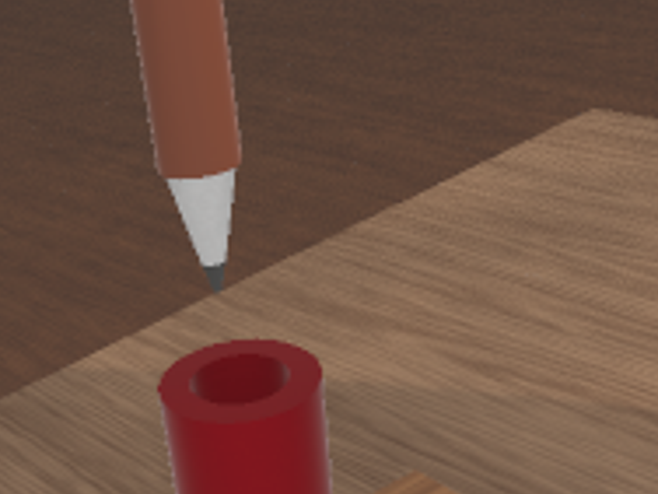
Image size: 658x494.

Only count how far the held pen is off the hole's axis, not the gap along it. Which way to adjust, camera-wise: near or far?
Far.
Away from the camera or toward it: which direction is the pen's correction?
Away from the camera.
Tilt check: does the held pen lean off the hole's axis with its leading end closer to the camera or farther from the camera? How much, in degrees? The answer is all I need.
Closer, 3°
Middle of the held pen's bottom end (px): (217, 291)
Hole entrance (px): (239, 378)
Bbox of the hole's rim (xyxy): [190, 354, 289, 404]
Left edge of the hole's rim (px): (190, 385)
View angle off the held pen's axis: 68°
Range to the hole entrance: 16.1 cm
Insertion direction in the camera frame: [0.14, 0.86, 0.49]
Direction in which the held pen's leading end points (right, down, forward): [0.15, 0.89, 0.44]
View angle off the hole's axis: 60°
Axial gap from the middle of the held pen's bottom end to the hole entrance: 15.7 mm
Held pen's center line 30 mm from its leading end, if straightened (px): (186, 57)
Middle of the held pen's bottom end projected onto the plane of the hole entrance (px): (231, 396)
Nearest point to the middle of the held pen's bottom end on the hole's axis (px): (226, 275)
